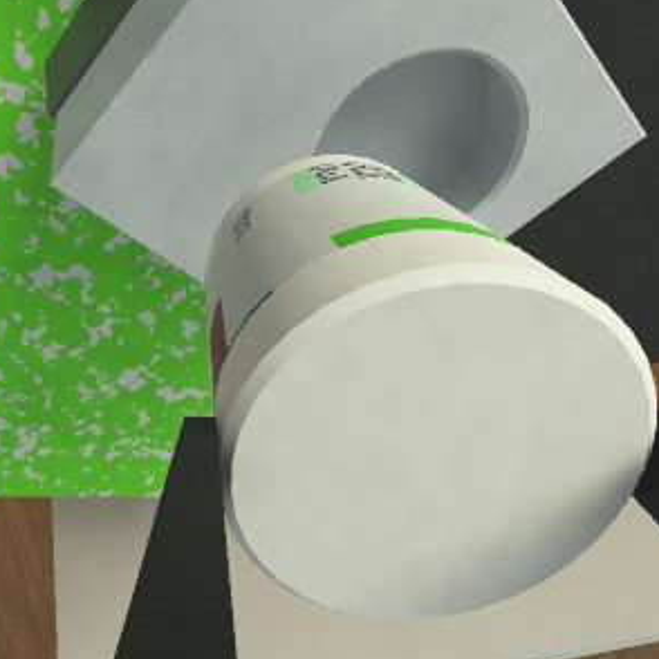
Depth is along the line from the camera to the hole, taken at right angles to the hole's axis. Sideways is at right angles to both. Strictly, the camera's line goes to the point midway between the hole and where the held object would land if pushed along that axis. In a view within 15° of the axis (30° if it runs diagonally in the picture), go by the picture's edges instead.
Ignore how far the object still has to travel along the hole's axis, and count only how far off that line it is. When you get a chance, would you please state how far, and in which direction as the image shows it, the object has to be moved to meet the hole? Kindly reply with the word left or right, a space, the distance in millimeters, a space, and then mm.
right 37.3 mm

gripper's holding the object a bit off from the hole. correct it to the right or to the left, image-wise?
to the right

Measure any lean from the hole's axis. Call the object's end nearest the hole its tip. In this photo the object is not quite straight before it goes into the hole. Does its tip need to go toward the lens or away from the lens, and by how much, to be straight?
Toward the lens, 19.4°

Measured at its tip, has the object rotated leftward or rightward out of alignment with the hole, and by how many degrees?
Leftward, 6.2°

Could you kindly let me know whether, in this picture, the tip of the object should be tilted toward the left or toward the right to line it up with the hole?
The tip should be tilted toward the right.

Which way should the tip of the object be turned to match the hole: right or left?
Right
